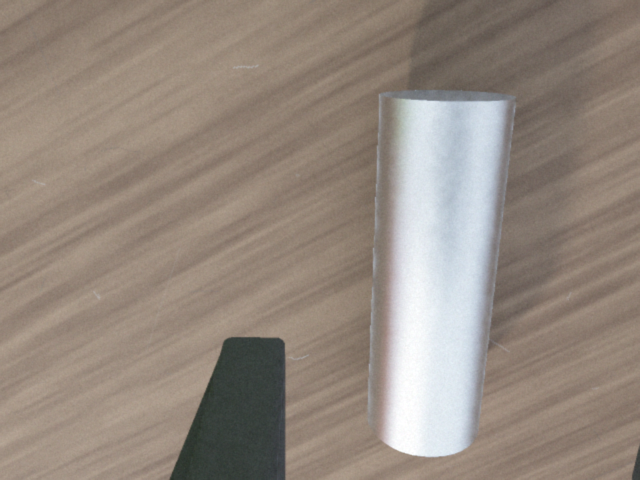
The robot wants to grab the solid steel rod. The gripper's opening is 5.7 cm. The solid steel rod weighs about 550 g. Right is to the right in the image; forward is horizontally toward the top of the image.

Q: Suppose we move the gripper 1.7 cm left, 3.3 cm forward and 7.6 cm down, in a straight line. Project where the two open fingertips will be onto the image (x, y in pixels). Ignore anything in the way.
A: (225, 128) and (442, 131)

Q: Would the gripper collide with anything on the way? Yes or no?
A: Yes
